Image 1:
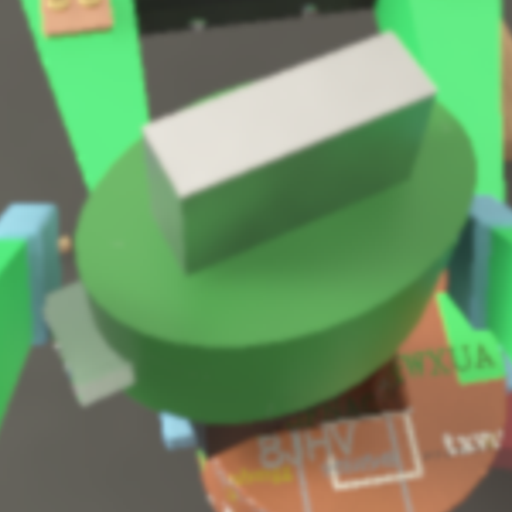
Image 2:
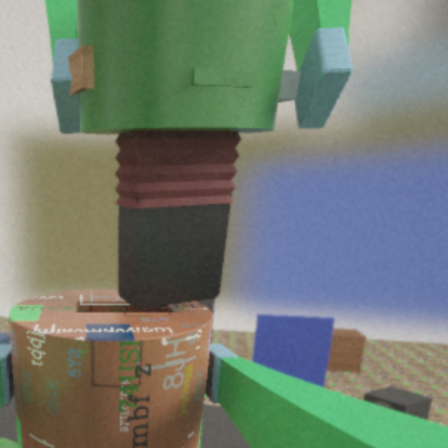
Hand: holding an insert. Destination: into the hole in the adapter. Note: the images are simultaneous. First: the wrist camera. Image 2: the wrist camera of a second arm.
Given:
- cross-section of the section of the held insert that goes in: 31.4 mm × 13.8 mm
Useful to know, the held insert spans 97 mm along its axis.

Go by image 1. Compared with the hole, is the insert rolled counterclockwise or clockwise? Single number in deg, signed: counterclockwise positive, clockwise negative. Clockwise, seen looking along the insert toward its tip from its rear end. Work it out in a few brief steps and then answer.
Across its tip, its midline runs from (194, 431) to (323, 369)
Matched to the hole, that would run from (188, 410) to (331, 389)
So it's rolled about 18° counterclockwise
Answer: +18

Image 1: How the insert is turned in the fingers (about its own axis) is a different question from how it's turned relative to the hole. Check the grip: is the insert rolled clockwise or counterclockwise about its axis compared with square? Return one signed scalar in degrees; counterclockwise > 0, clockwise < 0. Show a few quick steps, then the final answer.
Across its tip, its midline runs from (194, 431) to (323, 369)
Square in the fingers, that would run from (187, 402) to (332, 397)
So it's rolled about 25° counterclockwise
Answer: +25

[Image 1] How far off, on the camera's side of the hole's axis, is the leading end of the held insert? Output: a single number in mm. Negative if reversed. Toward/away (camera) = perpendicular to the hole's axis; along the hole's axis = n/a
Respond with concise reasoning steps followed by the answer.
Image 1: tip at (260, 399), hole at (326, 388)
Image 2: tip at (168, 297), hole at (125, 306)
Let g be the gap along the axis, d the offset away from image 1's camera, and s the offset to the right in image 1
s ≈ -12.7 mm
In image 1 it looks -7.1 mm out along the axis: 0.28 g + 0.95 d + 0.11 s = -7.1
In image 2 it looks 3.3 mm out along the axis: 0.97 g - 0.22 d + 0.08 s = 3.3
Solving: g = 2.9 mm, d = -6.9 mm
Answer: +6.9

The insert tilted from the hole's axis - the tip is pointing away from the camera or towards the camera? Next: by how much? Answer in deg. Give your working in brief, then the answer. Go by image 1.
Tip at (260, 399)
50 mm back along its center line: (272, 289)
If it were straight, that would be at (271, 318)
The difference has a component of 29.0 px away from the camera
At about 5.92 px/mm, that's 29.0 / 5.92 = 4.9 mm
Its rear end leans asin(4.9 / 50) = 6° that way, so its tip points towards the camera
Answer: Towards, 6°
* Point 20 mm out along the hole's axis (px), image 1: (337, 360)
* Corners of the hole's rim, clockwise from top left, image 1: (247, 367), (392, 346), (407, 410), (257, 433)
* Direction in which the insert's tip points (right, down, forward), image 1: [-0.02, 0.53, 0.85]
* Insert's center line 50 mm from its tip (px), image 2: (178, 129)
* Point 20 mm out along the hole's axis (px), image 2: (127, 245)
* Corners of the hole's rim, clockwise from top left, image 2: (79, 302), (168, 301), (176, 311), (79, 312)
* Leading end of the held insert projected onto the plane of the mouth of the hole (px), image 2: (167, 305)
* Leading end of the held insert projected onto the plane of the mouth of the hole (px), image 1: (259, 403)
